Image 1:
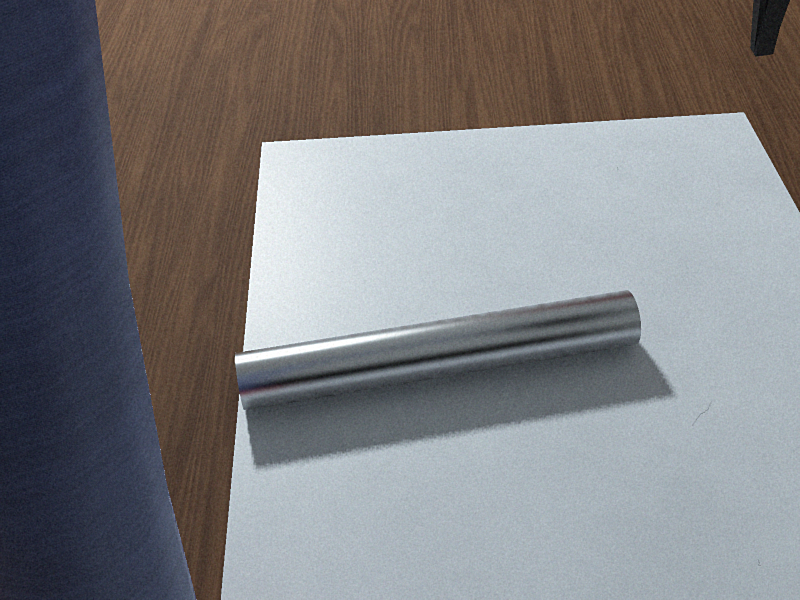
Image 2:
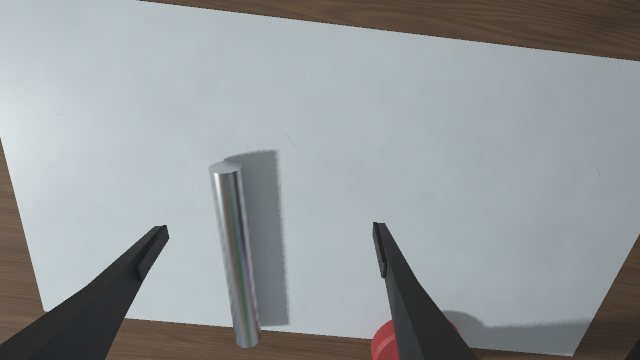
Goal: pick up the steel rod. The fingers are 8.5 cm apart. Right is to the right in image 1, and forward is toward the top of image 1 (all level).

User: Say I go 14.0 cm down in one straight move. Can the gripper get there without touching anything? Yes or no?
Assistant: Yes
